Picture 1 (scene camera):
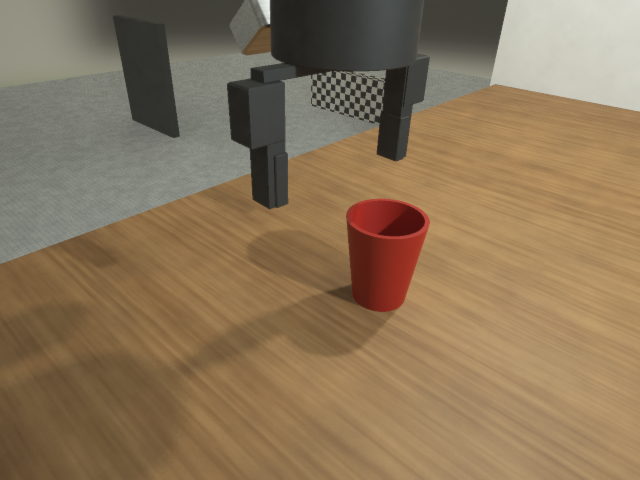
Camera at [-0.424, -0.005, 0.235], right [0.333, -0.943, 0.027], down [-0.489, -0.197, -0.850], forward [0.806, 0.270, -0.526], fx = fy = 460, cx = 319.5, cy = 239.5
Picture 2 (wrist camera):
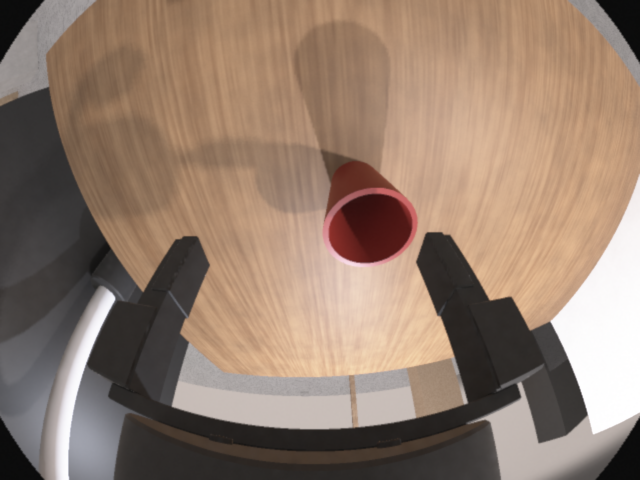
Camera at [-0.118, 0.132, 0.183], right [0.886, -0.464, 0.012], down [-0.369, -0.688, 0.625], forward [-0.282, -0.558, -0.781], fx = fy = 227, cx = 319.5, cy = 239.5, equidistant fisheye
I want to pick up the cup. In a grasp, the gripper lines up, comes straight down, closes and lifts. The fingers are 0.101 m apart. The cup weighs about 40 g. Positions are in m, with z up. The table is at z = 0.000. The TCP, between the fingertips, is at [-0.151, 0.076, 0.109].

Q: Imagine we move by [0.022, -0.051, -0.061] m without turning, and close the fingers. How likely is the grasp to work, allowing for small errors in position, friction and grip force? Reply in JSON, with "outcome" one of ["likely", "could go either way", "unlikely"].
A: {"outcome": "likely"}

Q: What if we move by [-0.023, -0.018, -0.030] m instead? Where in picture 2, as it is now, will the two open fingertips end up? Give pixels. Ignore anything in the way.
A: [217, 250] and [375, 248]

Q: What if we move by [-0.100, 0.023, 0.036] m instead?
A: [84, 314] and [202, 345]

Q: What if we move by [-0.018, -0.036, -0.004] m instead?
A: [230, 297] and [399, 295]

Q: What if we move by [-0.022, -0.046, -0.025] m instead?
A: [243, 282] and [389, 279]

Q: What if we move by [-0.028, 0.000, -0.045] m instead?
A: [202, 222] and [353, 218]

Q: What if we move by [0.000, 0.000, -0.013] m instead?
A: [214, 234] and [411, 230]

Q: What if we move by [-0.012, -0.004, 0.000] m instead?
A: [195, 264] and [398, 262]

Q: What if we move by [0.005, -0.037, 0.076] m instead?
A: [234, 440] and [481, 415]
